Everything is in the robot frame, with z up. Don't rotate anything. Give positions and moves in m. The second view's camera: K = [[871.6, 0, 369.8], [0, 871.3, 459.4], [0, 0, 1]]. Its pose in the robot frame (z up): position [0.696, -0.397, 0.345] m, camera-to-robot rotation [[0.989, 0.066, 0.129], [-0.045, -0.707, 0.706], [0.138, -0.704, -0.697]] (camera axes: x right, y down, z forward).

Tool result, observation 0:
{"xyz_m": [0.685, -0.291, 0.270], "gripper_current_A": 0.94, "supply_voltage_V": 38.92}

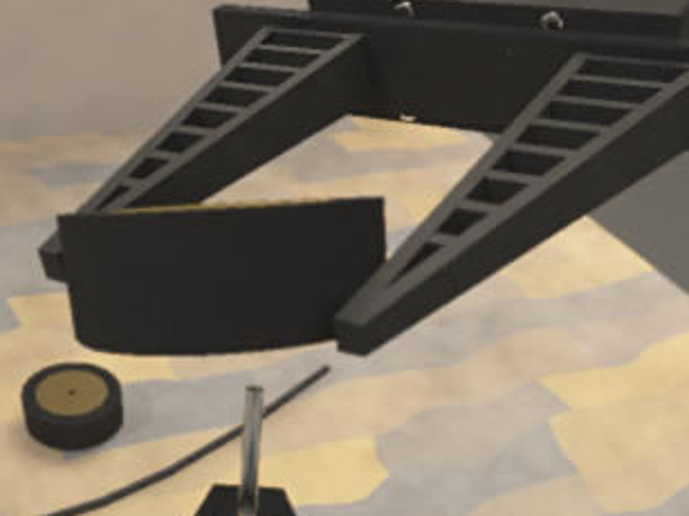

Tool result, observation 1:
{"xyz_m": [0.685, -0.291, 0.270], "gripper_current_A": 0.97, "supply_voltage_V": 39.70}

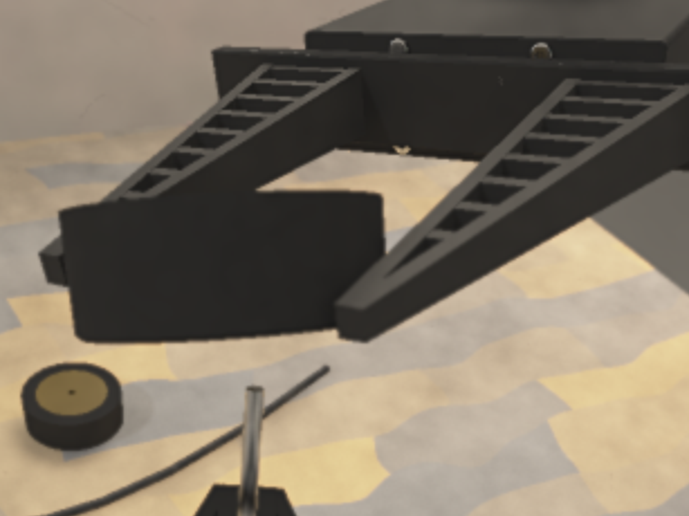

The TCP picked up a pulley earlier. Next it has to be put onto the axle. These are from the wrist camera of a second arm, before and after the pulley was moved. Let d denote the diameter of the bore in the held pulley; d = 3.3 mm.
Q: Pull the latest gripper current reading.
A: 0.97 A
